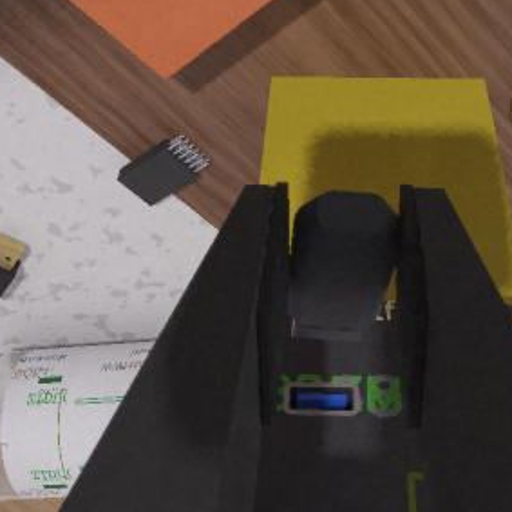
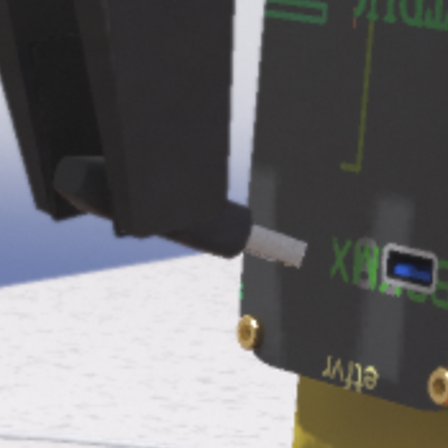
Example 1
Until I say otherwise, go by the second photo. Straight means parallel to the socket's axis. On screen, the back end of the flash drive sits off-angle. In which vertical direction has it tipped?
Up
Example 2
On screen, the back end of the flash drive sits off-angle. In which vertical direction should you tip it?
Down
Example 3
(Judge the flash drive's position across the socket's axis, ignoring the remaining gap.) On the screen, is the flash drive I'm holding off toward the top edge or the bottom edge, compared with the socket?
top
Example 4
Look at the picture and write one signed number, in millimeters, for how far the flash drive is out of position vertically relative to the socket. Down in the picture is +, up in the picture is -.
-3 mm
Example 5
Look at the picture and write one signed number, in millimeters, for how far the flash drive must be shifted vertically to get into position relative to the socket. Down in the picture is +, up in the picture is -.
+3 mm
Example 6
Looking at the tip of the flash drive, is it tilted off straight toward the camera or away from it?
Toward
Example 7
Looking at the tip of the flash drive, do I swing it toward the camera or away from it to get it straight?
Away
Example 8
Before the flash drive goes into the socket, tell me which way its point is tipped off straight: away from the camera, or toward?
Toward
